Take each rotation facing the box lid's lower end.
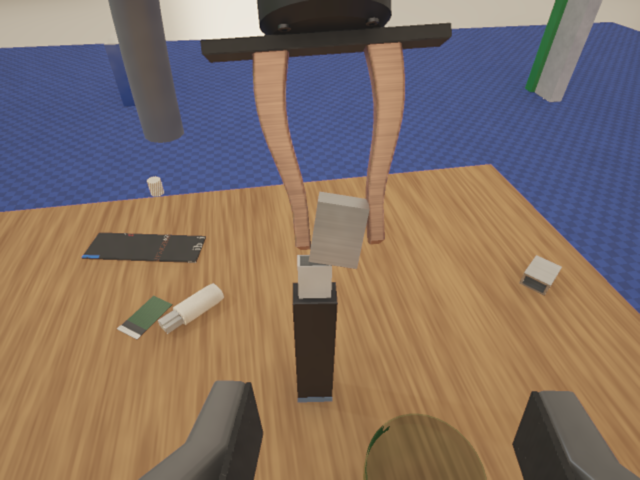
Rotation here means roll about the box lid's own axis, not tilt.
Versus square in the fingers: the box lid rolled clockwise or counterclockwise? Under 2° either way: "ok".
Counterclockwise

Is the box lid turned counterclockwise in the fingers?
Yes
